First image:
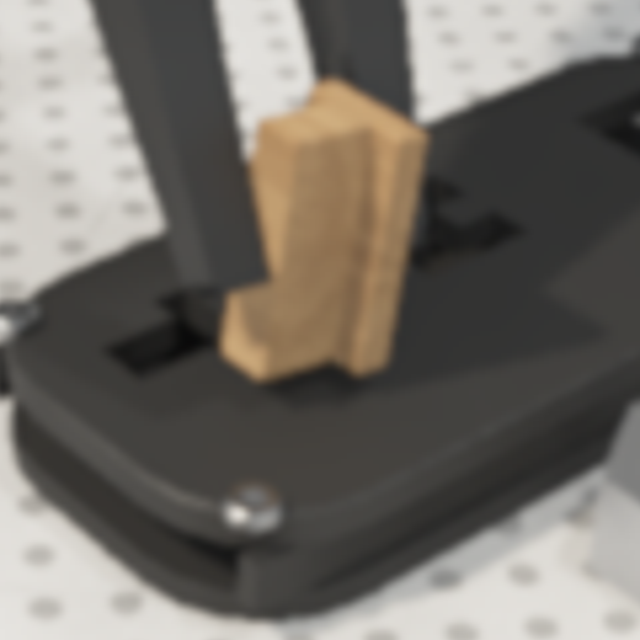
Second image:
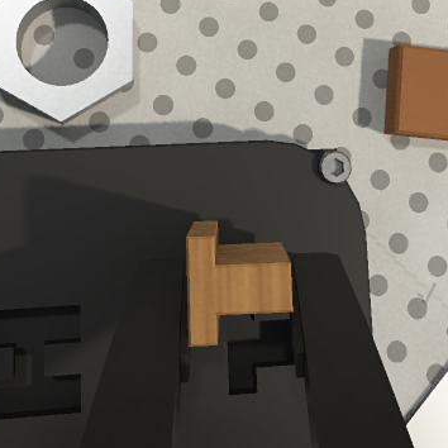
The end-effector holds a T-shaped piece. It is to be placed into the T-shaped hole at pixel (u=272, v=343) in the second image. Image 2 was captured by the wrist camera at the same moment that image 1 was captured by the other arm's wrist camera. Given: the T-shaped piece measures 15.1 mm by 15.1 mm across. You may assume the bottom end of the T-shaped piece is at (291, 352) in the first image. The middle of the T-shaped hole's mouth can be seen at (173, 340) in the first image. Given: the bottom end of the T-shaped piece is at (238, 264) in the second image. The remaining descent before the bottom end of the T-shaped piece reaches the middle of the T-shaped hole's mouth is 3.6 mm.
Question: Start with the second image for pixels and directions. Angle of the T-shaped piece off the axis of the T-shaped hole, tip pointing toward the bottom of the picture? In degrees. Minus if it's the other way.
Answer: -1
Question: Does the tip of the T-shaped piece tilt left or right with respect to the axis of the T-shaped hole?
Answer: Right
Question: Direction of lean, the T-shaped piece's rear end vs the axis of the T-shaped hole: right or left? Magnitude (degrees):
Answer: 8° left
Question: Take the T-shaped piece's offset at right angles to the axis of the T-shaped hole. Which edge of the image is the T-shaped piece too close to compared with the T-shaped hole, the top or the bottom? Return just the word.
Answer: top
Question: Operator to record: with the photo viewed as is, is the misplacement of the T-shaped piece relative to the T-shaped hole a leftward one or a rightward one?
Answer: Leftward
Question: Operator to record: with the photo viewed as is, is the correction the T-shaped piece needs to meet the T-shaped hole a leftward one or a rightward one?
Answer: Rightward
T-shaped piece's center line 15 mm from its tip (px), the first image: (310, 236)
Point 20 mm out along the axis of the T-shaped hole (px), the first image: (176, 195)
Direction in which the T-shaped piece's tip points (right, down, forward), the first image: [-0.13, 0.85, 0.51]
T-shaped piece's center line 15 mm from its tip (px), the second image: (239, 275)
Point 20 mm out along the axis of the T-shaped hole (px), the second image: (295, 366)
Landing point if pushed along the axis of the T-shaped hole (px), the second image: (235, 262)
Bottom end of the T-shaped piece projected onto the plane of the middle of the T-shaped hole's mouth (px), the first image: (290, 378)
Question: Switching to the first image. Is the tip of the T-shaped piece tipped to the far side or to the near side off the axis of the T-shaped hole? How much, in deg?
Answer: 6° to the near side
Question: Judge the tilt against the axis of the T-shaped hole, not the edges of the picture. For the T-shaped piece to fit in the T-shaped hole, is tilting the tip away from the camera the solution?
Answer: Yes
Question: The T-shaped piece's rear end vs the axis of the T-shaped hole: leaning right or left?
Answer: Right
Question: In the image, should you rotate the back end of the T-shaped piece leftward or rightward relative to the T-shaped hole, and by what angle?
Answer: Leftward, 6°
